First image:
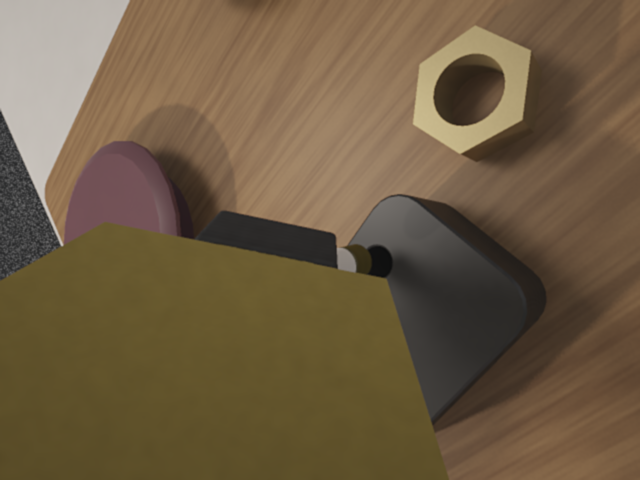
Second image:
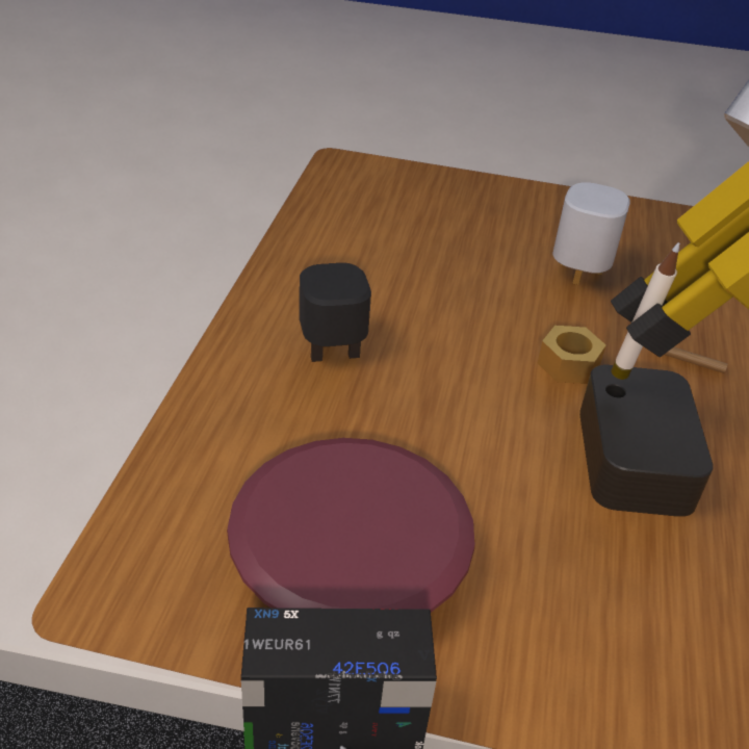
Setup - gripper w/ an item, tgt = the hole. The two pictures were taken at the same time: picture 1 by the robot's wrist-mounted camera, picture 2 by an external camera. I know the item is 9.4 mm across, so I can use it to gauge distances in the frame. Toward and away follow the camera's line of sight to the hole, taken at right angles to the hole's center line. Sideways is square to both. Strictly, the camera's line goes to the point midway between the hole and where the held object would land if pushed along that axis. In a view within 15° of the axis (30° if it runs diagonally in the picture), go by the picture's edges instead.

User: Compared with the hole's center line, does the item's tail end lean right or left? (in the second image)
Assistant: Right
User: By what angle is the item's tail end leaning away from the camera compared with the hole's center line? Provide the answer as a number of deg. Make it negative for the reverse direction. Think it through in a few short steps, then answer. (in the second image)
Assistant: Leading end at [619, 374]
50 mm back along its center line: [651, 303]
If it were straight, that would be at [644, 294]
The difference has a component of 6.1 px toward the camera
At about 1.14 px/mm, that's 6.1 / 1.14 = 5.4 mm
Its tail end leans asin(5.4 / 50) = 6° that way, so its leading end points away from the camera
Answer: -6
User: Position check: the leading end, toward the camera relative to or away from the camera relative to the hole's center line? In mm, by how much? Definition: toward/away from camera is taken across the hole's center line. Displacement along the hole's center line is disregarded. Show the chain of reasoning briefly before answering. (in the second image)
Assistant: The second image: leading end at [619, 374], hole at [615, 390]
The first image: leading end at [359, 260], hole at [376, 262]
Let g be the gap along the axis, d the offset away from the second image's camera, and s the offset to the right in the second image
s ≈ -0.7 mm
In the second image it looks 8.9 mm out along the axis: 0.79 g + 0.62 d = 8.9
In the first image it looks 4.9 mm out along the axis: 0.48 g - 0.78 d - 0.41 s = 4.9
Solving: g = 10.7 mm, d = 0.7 mm
Answer: 0.7 mm away
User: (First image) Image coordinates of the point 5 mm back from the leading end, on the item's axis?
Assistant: [349, 263]
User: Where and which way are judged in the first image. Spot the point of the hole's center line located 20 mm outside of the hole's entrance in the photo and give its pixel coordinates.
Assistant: [340, 264]
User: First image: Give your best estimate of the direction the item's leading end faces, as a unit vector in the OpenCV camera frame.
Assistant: [0.62, -0.12, 0.78]
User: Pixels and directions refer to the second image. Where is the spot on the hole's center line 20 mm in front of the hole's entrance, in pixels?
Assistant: [625, 361]
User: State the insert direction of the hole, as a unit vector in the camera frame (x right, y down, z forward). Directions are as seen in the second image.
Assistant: [-0.06, 0.76, 0.64]
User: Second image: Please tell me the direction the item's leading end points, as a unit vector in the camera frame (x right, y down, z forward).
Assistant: [-0.10, 0.67, 0.74]
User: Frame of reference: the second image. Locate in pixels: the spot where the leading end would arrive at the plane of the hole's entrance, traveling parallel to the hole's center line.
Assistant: [614, 389]
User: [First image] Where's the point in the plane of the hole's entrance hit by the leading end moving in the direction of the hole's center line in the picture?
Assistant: [377, 259]
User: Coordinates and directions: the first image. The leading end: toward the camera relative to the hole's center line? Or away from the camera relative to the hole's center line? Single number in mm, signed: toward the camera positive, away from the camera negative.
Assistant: 0.3
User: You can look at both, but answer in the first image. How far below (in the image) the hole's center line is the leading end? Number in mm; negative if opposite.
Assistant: -1.0
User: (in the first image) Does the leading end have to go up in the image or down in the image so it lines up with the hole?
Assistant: Down
